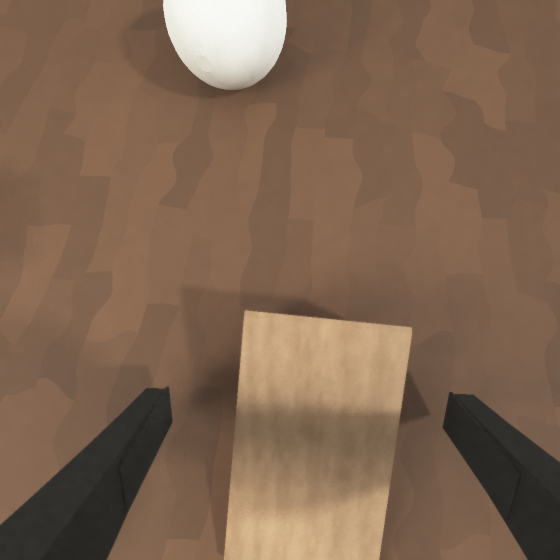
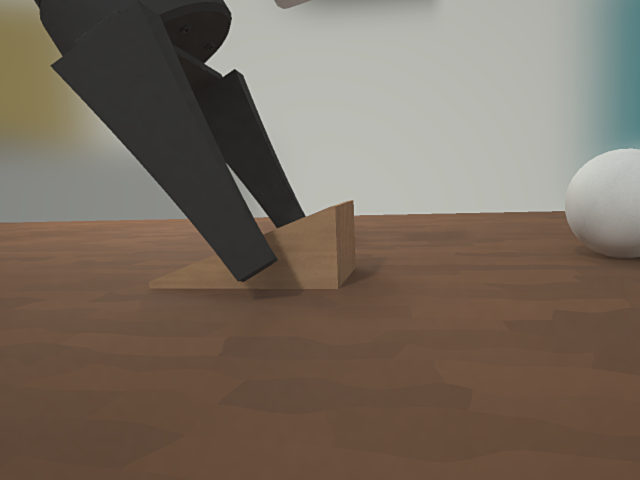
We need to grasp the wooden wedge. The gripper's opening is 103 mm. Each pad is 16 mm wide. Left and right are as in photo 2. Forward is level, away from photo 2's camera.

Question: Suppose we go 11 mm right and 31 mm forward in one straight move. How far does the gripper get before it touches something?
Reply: About 22 mm
